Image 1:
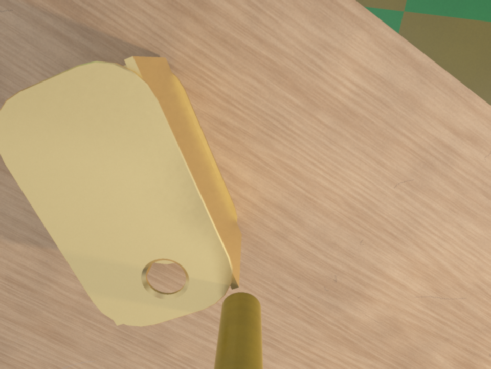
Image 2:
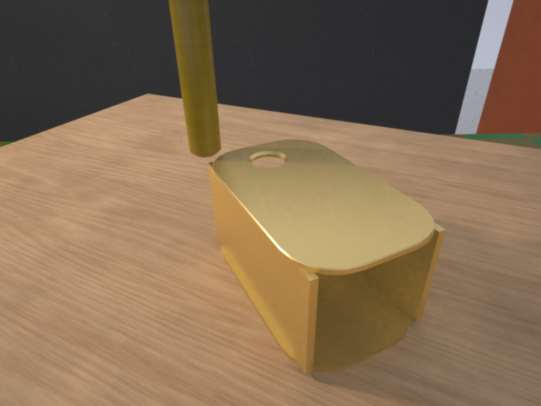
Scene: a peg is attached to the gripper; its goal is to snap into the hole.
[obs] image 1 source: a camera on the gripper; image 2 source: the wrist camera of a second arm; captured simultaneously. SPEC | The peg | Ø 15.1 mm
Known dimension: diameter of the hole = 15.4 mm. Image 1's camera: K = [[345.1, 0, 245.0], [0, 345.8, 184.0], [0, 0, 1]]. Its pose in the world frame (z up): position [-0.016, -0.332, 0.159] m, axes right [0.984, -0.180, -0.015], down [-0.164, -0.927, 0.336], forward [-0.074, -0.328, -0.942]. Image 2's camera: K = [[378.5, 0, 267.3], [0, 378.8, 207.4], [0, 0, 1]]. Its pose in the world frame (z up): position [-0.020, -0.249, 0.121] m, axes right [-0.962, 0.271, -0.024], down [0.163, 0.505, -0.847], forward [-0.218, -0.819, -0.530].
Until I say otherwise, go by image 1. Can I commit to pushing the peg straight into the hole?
No. Move the peg 3.06 cm left and 0.50 cm closer to the camera. Then guide it straight in.
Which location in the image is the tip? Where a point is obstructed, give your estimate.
(241, 305)
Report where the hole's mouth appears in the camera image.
(165, 279)
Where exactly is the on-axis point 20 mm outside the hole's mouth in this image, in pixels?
(150, 316)
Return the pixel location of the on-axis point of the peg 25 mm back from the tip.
(239, 357)
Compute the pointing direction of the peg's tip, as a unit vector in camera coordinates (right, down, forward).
[0.02, -0.34, 0.94]
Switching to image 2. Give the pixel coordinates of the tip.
(205, 152)
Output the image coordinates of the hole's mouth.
(268, 159)
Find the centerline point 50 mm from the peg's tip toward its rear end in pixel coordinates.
(192, 39)
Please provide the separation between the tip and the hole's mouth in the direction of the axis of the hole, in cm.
0.02 cm
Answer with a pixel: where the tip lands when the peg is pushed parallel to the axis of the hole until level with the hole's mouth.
(205, 152)
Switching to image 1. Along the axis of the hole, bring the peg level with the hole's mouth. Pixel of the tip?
(241, 304)
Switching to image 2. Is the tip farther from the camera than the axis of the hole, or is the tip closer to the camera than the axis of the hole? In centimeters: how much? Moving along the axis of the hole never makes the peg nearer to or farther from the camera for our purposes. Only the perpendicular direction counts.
farther, 1.14 cm
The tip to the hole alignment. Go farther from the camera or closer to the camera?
closer
